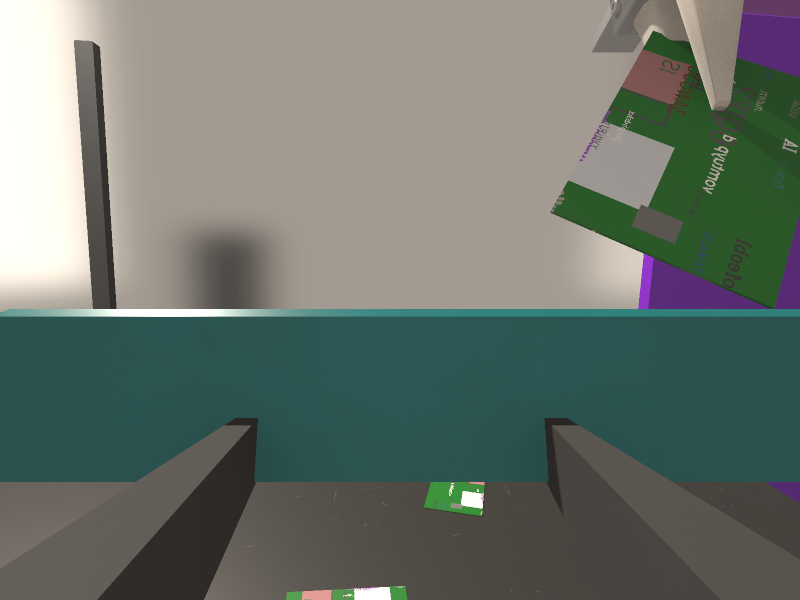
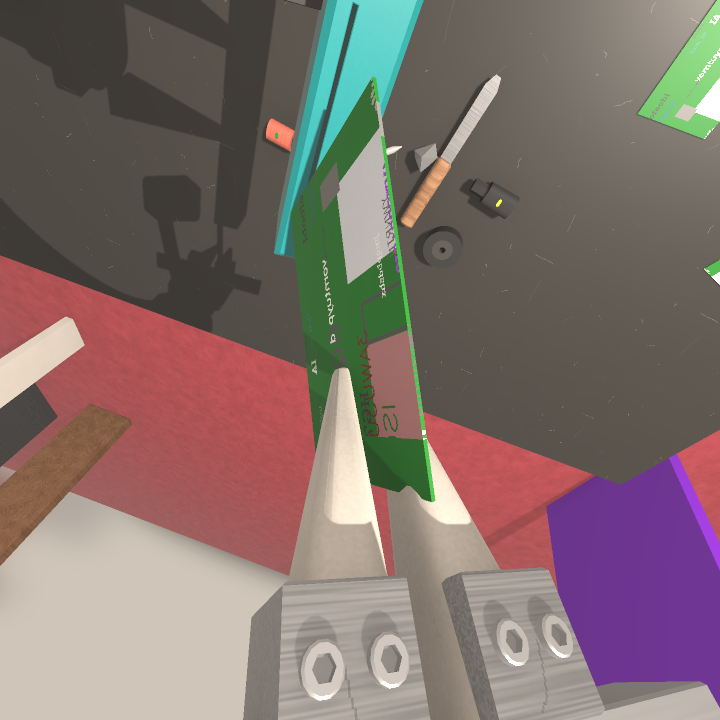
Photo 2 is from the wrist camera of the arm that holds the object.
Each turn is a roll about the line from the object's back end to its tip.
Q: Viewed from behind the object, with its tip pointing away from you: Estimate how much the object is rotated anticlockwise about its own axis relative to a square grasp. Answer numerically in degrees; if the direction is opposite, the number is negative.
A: -9
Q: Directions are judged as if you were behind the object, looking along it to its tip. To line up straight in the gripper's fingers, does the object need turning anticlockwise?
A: yes
